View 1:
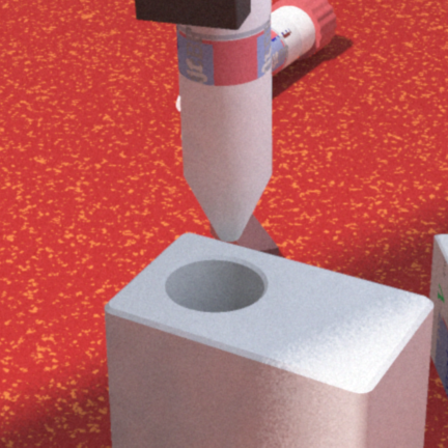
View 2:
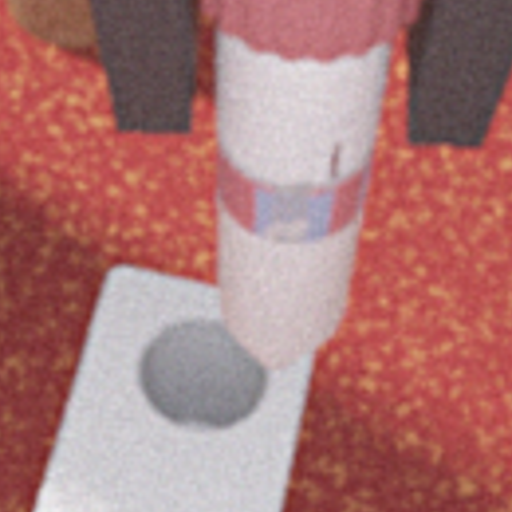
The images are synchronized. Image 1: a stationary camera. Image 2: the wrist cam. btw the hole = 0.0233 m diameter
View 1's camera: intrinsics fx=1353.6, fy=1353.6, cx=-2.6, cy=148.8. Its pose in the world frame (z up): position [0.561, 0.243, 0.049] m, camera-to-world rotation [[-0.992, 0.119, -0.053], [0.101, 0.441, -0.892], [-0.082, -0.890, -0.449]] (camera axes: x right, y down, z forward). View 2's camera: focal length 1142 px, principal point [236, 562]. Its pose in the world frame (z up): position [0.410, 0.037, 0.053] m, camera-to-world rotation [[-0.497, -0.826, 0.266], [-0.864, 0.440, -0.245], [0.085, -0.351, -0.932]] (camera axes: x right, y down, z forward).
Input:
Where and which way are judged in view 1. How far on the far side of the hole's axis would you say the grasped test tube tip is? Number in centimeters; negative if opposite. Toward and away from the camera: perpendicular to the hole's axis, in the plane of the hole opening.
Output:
1.20

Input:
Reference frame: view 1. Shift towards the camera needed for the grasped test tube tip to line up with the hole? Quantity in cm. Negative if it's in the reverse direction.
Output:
1.20

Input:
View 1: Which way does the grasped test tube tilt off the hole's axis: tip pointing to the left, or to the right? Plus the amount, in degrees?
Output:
1° right

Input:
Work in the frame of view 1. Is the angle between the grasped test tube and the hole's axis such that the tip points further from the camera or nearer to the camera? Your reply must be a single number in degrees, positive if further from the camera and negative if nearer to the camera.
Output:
4

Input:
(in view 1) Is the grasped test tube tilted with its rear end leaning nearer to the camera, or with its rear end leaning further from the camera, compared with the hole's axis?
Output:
nearer

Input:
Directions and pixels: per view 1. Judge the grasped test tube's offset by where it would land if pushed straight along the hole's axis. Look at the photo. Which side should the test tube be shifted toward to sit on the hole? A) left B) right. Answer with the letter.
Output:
A

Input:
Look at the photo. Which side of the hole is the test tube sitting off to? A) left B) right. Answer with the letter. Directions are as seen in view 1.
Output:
B
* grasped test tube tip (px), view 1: [229, 235]
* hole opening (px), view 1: [214, 282]
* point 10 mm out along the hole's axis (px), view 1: [213, 246]
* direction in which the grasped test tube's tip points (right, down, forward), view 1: [0.11, 0.85, 0.51]
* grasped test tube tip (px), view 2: [276, 358]
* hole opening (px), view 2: [203, 370]
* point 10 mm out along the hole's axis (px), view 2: [207, 341]
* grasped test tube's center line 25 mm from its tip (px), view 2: [283, 275]
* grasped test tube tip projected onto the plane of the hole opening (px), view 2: [272, 374]
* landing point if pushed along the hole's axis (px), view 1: [229, 256]

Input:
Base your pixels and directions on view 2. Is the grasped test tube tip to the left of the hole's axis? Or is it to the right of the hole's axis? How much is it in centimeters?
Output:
1.25 cm right

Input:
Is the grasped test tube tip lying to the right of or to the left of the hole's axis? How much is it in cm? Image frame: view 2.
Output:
1.25 cm right
